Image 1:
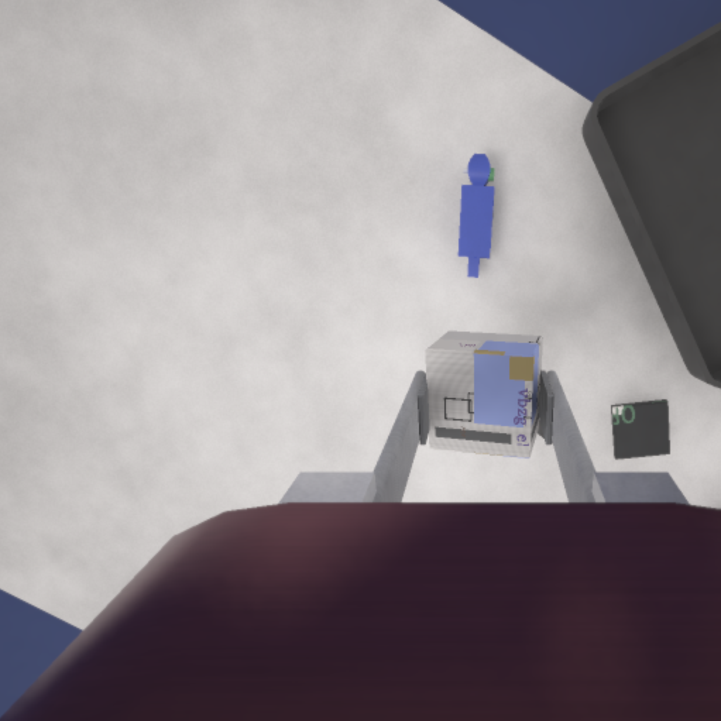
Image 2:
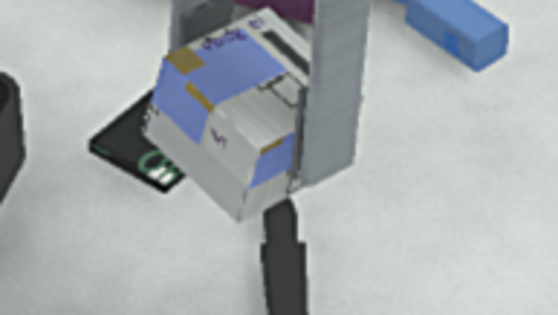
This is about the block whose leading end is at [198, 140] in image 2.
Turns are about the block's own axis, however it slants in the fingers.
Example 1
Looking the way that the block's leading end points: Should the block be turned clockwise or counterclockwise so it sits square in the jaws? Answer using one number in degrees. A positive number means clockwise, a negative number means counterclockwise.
12
